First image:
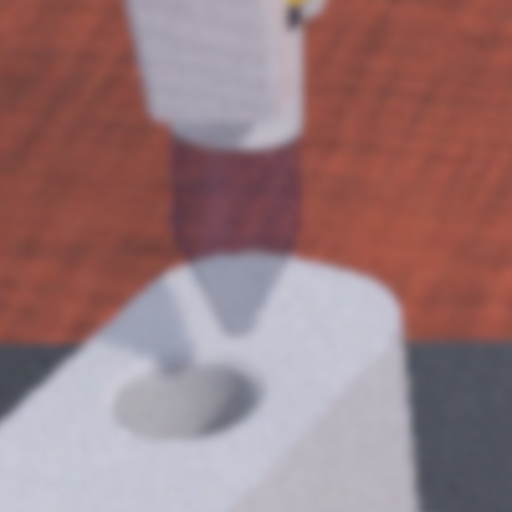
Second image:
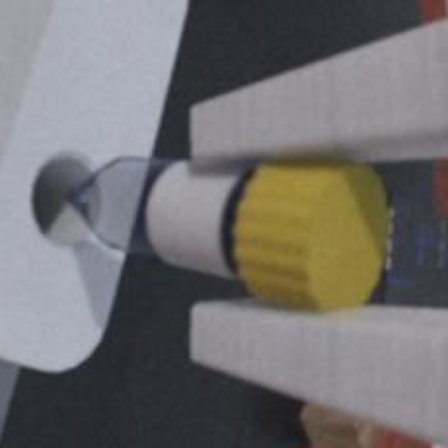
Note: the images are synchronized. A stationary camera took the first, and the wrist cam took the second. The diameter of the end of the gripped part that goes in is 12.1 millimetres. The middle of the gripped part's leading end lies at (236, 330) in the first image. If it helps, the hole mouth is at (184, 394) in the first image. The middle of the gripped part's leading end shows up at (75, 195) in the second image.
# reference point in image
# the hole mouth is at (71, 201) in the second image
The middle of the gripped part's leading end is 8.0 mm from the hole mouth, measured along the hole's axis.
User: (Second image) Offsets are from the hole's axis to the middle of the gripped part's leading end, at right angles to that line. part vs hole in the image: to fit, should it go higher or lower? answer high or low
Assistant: low

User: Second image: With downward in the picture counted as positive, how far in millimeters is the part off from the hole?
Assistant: -0.9 mm
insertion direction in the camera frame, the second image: [-0.63, 0.00, 0.77]
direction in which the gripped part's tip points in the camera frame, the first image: [-0.08, 0.90, 0.44]

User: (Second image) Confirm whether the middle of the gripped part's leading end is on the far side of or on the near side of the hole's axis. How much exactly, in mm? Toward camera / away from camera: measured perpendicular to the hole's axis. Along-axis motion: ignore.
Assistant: 6.0 mm to the near side

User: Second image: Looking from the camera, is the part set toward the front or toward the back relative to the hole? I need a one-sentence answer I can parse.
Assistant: It is set toward the front.
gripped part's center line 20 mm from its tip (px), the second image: (176, 211)
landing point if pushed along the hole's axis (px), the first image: (244, 398)
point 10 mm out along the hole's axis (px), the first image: (173, 309)

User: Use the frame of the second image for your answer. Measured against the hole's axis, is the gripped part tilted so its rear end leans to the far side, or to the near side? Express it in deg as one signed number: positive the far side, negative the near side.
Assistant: -5

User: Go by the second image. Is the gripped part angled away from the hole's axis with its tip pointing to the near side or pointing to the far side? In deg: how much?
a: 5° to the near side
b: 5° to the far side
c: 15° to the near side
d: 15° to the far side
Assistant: b
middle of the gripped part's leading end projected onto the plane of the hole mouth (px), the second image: (40, 197)
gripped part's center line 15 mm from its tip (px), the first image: (236, 187)
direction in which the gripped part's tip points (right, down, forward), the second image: [-0.57, -0.14, 0.81]

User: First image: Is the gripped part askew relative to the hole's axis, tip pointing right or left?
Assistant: left

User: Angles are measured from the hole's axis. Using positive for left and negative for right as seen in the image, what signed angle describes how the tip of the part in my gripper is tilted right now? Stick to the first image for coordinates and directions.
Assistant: 6°

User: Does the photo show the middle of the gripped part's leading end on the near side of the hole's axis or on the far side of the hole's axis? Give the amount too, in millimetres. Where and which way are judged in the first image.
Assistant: 1.9 mm to the near side

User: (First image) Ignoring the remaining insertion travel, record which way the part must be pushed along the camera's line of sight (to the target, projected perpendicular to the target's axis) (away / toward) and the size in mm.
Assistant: Away, 1.9 mm
